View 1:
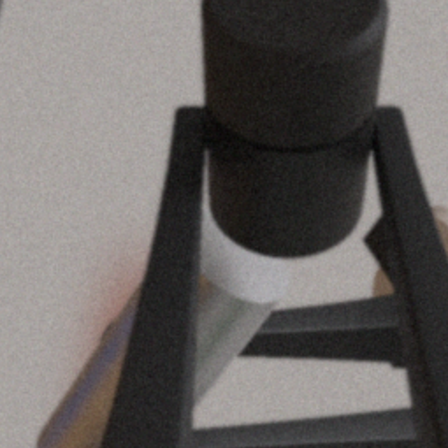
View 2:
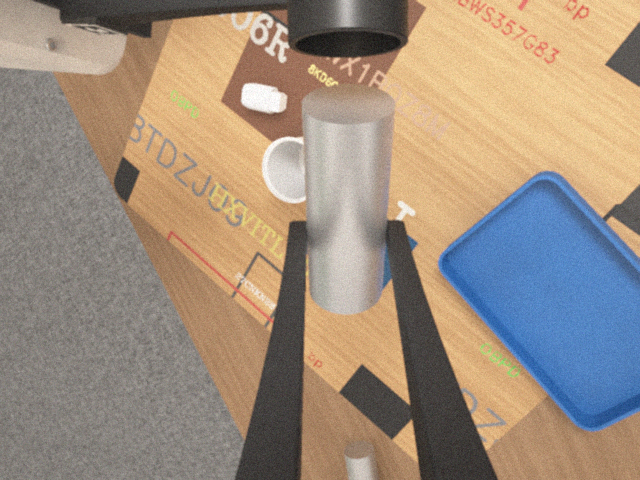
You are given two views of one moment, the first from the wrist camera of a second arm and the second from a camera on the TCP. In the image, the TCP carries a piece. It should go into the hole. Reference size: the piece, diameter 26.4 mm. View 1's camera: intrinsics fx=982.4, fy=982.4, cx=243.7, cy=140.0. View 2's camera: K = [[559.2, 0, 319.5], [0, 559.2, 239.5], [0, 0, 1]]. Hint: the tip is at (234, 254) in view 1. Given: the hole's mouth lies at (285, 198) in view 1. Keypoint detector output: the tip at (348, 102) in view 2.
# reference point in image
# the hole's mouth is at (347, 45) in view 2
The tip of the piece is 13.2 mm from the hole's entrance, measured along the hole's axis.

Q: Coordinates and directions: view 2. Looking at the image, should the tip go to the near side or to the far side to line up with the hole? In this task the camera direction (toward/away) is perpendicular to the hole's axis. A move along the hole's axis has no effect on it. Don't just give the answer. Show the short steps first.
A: View 2: tip at (348, 102), hole at (347, 45)
View 1: tip at (234, 254), hole at (285, 198)
Let g be the gap along the axis, d the offset away from view 2's camera, and s the offset to the right in view 2
s ≈ 0.1 mm
In view 2 it looks 15.4 mm out along the axis: 0.97 g + 0.23 d = 15.4
In view 1 it looks -10.1 mm across the axis (right is positive): -0.91 d - 0.42 s = -10.1
Solving: g = 13.3 mm, d = 11.1 mm
=> near side
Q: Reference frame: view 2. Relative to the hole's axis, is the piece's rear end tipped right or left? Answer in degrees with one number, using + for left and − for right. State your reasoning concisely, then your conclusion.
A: Tip at (348, 102)
50 mm back along its center line: (346, 241)
If it were straight, that would be at (349, 278)
The difference has a component of 3.3 px left
At about 3.19 px/mm, that's 3.3 / 3.19 = 1.0 mm
Its rear end leans asin(1.0 / 50) = 1° that way, so its tip points right
=> 1
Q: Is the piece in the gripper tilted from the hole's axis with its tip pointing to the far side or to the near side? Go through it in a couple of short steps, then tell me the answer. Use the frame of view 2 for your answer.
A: If it were straight, the piece would be seen about 82° from end-on
It's seen about 115° from end-on
Its rear end leans 115 - 82 = 33° to the far side, so its tip points to the near side
=> near side
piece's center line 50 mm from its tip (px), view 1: (127, 403)
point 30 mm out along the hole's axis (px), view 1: (281, 287)
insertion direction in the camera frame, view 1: [0.00, -0.70, -0.71]
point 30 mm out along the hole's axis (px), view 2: (348, 161)
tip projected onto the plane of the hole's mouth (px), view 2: (348, 54)
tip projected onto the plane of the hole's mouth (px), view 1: (234, 213)
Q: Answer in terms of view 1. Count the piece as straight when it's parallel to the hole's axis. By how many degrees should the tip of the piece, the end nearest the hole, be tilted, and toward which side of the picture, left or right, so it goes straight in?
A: 30° to the left
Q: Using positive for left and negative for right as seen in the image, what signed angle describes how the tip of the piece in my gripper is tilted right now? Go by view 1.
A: -30°
